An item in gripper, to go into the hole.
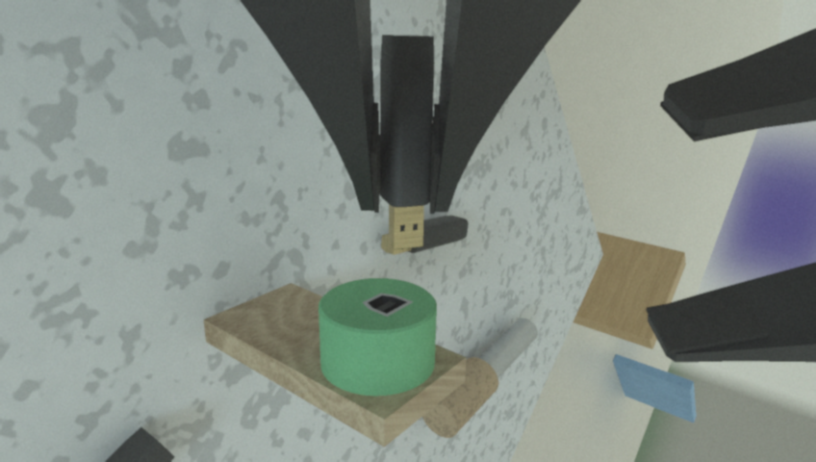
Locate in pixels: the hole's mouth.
(385, 303)

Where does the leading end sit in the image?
(403, 243)

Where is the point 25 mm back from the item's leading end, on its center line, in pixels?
(405, 150)

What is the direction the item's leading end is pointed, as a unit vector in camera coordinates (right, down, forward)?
[-0.02, 0.94, 0.33]

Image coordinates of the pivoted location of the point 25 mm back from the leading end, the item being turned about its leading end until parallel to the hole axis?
(405, 150)

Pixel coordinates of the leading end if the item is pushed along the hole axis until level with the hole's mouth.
(402, 296)

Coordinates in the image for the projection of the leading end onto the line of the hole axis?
(386, 249)

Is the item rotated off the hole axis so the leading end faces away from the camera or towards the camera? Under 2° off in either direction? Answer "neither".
neither

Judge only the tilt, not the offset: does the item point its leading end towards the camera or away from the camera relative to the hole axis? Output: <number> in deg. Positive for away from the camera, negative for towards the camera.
0

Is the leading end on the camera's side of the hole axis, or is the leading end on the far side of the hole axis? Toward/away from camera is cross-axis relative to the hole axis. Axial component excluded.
Far side

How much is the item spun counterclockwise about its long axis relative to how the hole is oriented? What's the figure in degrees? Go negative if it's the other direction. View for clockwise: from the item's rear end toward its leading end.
-31

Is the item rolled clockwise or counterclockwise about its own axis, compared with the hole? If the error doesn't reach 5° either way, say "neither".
Clockwise

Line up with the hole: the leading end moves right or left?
Left

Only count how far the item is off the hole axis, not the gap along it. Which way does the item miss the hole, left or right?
right
